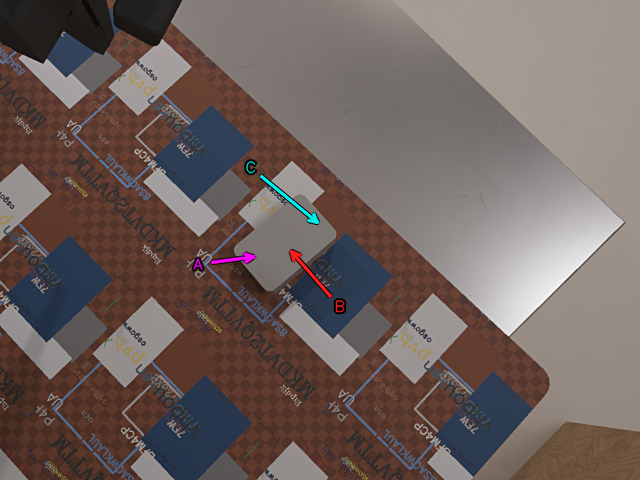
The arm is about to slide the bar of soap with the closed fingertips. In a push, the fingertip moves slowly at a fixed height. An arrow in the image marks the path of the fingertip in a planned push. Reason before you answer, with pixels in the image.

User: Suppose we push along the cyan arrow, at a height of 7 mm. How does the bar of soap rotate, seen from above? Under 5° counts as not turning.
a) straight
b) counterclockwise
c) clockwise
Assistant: Center of mass: (285, 244)
Path: (261, 176) to (317, 222)
Looking along the push, its line passes 36 mm left of the center of mass.
Pushing on the left turns it clockwise.
Answer: c
